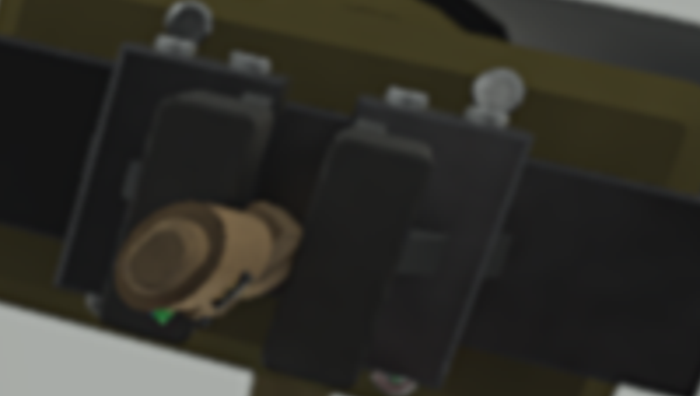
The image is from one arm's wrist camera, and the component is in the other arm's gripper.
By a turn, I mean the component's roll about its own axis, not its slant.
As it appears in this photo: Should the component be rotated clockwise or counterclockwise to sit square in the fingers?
counterclockwise
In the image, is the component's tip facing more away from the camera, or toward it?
toward
